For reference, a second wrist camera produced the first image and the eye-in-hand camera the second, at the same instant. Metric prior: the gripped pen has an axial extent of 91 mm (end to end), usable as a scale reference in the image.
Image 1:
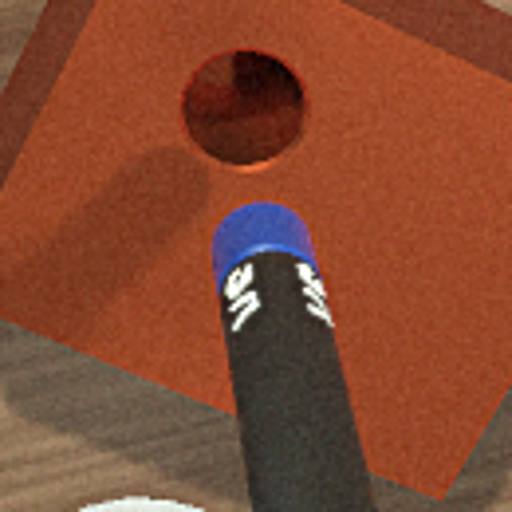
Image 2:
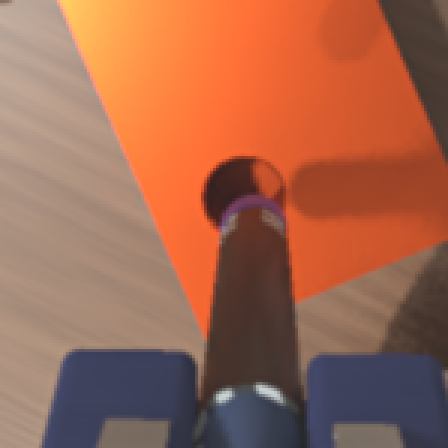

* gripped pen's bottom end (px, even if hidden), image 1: (260, 242)
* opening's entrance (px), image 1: (244, 110)
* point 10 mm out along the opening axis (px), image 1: (254, 154)
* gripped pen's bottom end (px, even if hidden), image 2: (254, 226)
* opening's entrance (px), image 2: (244, 198)
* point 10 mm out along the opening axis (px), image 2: (242, 213)
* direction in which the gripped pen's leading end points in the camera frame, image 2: [0.01, 0.00, 1.00]
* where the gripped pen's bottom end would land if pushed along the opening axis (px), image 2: (258, 189)
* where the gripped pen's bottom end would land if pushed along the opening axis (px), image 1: (237, 134)
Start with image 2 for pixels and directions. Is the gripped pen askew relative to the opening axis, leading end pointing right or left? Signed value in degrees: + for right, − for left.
-1.2
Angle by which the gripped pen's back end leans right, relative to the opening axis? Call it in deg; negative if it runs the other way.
1.2
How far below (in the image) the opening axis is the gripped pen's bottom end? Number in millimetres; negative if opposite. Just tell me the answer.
-1.2
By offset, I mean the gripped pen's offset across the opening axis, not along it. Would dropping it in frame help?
Yes
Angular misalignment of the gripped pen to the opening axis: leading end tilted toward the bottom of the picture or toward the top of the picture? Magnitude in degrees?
down, 1.8°
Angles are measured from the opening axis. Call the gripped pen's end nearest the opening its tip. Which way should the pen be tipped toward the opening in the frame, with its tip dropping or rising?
rising
